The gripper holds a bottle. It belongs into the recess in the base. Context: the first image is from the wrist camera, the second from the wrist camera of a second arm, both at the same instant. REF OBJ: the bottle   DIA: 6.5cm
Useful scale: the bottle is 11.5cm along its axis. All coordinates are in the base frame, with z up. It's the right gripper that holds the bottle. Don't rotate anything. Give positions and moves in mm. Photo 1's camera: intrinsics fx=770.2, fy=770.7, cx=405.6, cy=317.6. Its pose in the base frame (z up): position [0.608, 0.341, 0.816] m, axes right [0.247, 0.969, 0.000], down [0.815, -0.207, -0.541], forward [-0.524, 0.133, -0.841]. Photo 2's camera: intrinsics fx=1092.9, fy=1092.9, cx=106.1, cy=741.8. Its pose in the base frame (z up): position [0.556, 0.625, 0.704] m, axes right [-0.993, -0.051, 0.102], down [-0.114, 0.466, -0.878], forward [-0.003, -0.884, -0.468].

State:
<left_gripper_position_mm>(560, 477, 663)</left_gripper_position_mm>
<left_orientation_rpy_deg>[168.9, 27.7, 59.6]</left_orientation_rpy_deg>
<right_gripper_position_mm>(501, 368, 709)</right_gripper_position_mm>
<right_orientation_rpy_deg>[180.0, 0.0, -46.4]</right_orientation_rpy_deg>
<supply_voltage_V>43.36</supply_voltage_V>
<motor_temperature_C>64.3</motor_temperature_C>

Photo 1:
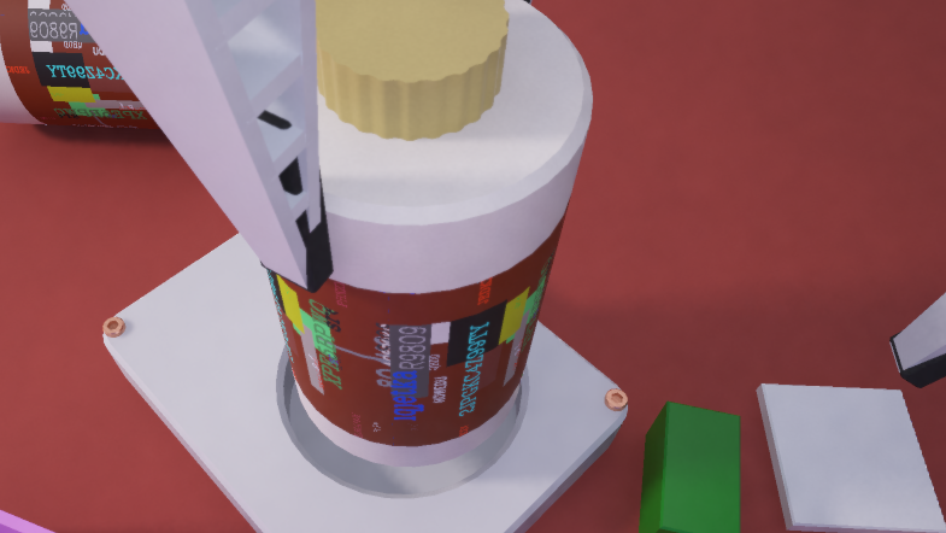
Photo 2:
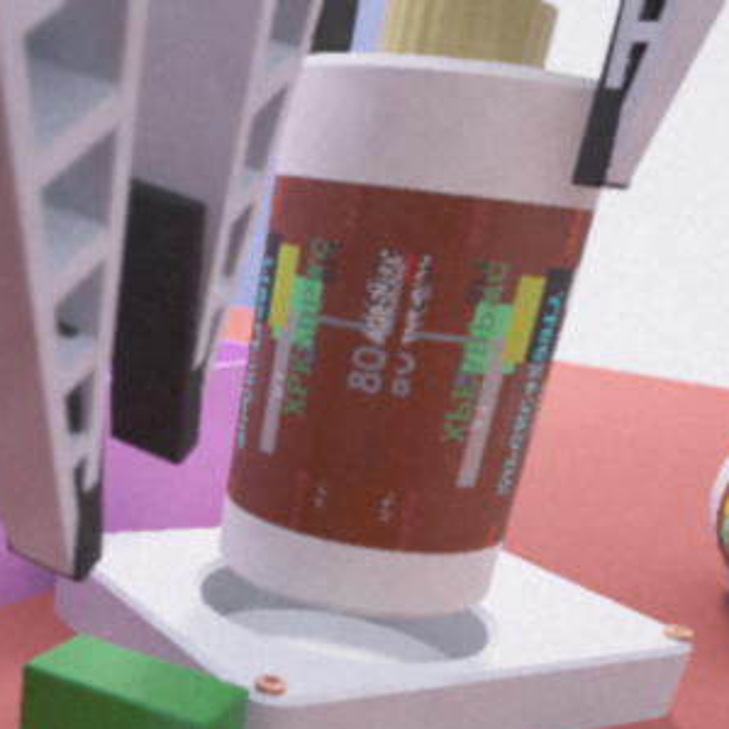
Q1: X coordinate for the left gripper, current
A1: 560
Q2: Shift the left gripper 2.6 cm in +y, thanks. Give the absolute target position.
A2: (560, 503, 663)
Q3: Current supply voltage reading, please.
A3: 43.36 V
